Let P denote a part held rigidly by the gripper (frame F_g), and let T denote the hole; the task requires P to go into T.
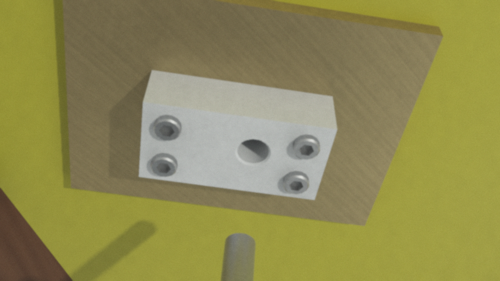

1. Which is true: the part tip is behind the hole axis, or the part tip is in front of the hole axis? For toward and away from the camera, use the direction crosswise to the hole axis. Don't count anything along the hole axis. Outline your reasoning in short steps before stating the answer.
Tip at (240, 243), hole at (253, 152)
Gap along the axis ≈ 15.1 mm
Pushed straight in, it lands at (242, 193)
Its miss has a component of 40.6 px away from the viewer
Scale that way ≈ 3.29 px/mm
Offset = 40.6 / 3.29 = 12.3 mm
So: behind

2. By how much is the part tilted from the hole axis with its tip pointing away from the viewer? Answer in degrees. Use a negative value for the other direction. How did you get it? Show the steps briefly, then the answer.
If it were straight, the part would be seen about 49° from end-on
It's seen about 49° from end-on
Its tail end leans 49 - 49 = 0°
So: 0

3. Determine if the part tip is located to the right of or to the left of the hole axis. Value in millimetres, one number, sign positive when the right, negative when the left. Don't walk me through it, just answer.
-1.9
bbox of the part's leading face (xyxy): [224, 233, 255, 253]
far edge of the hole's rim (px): (252, 164)
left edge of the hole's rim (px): (237, 152)
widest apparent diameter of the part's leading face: 31 px
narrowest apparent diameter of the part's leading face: 20 px
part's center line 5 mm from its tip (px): (238, 262)
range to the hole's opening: 13.0 cm
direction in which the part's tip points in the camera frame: [0.06, -0.63, 0.77]
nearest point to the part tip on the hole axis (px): (251, 202)
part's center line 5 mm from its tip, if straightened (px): (239, 262)
